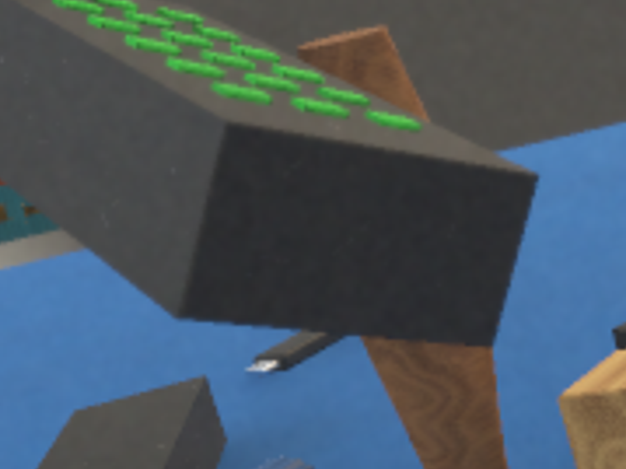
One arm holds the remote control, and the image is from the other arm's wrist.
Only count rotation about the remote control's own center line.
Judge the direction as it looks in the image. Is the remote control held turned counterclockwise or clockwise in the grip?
clockwise
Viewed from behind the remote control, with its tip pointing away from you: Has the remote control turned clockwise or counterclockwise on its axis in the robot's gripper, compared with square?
counterclockwise
